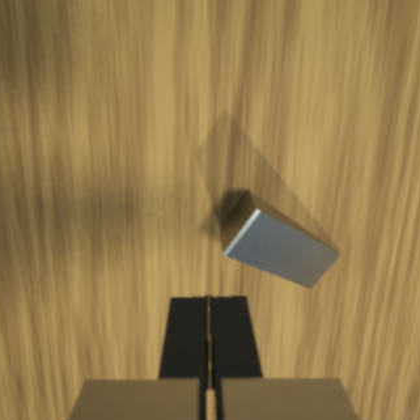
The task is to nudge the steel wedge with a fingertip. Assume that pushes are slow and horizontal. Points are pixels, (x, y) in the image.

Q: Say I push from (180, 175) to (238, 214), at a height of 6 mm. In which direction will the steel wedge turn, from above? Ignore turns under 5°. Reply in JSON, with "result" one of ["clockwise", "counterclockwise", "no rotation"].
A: {"result": "no rotation"}
